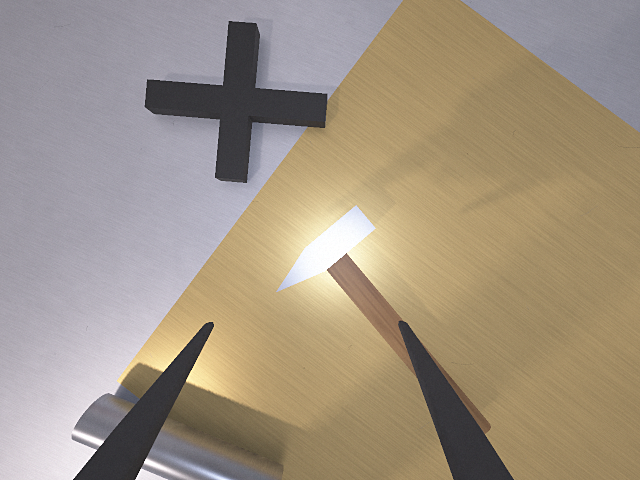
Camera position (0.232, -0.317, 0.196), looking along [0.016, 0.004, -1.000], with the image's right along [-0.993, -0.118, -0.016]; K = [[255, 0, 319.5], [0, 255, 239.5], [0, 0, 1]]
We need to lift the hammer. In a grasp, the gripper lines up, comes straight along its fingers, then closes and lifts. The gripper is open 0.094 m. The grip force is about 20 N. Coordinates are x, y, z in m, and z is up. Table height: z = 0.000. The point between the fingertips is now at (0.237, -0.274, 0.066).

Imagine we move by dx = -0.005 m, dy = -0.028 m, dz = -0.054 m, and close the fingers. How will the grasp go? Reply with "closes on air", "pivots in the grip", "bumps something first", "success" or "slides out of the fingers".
slides out of the fingers
